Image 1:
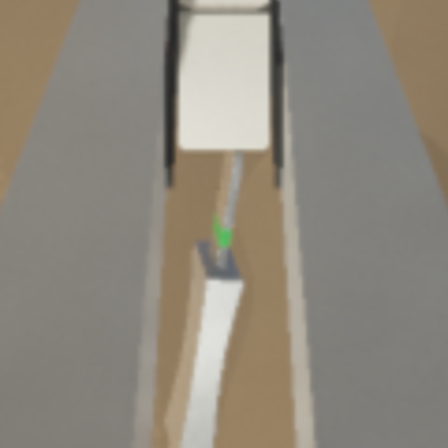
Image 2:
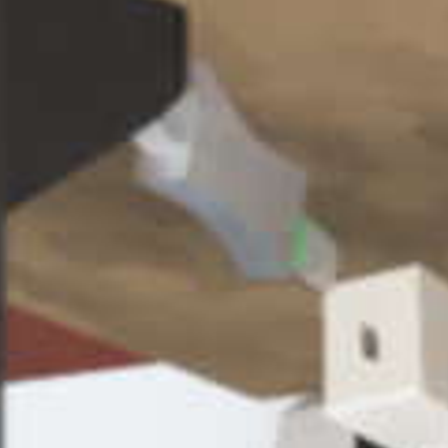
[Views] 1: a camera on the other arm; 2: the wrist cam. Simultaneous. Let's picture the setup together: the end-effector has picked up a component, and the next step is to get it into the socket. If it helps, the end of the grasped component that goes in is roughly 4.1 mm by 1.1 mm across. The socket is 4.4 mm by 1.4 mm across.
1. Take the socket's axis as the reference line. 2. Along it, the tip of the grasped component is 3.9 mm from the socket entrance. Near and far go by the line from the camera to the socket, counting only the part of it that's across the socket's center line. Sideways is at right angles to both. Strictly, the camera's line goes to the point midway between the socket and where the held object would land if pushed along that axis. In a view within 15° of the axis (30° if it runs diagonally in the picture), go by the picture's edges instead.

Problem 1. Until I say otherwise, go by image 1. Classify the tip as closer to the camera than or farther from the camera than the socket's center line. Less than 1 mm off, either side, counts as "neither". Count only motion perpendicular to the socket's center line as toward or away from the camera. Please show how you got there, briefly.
Image 1: tip at (236, 147), socket at (224, 126)
Image 2: tip at (330, 275), socket at (369, 337)
Let g be the gap along the axis, d the offset away from image 1's camera, and s the offset to the right in image 1
s ≈ 1.2 mm
In image 1 it looks 2.0 mm out along the axis: 0.92 g - 0.38 d = 2.0
In image 2 it looks 5.3 mm out along the axis: 0.55 g + 0.55 d + 0.63 s = 5.3
Solving: g = 4.0 mm, d = 4.3 mm
So: farther
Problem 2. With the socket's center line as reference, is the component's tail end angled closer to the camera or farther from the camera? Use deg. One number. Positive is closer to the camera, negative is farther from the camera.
1
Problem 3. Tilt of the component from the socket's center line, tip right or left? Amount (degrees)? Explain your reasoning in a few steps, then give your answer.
Tip at (236, 147)
30 mm back along its center line: (190, 426)
If it were straight, that would be at (236, 425)
The difference has a component of 45.5 px left
At about 9.94 px/mm, that's 45.5 / 9.94 = 4.6 mm
Its tail end leans asin(4.6 / 30) = 9° that way, so its tip points right
So: right, 9°
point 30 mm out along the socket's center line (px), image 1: (224, 413)
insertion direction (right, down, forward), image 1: [0.00, -0.97, -0.22]
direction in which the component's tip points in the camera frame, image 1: [0.15, -0.97, -0.20]
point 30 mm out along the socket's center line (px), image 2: (164, 209)
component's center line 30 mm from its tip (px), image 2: (182, 132)
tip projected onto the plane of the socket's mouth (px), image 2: (354, 290)
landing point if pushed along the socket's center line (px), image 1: (236, 109)
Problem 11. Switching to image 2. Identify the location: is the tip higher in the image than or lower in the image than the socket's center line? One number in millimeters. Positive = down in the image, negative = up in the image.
-2.4
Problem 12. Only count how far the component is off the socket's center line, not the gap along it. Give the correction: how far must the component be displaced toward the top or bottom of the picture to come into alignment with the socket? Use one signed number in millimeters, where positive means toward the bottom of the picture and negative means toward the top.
+2.4 mm
